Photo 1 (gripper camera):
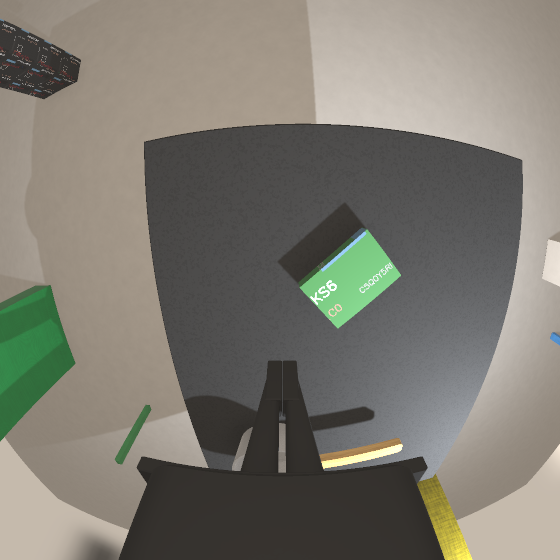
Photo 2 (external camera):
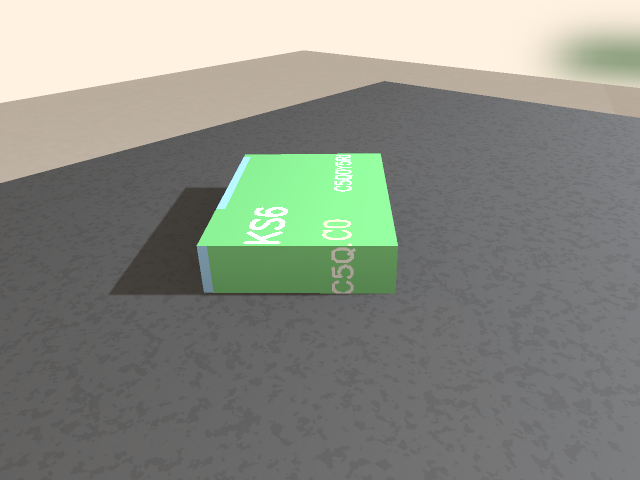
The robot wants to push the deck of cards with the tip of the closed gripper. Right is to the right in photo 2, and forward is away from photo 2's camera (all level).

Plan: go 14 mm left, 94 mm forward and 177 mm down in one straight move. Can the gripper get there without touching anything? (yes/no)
no
